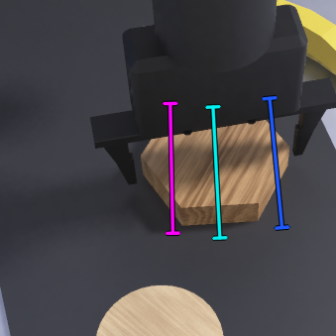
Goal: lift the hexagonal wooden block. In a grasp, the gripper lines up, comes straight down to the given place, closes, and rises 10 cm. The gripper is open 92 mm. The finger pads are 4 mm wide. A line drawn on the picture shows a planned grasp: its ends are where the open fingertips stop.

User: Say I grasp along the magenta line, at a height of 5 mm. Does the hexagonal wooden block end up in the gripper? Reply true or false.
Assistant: false
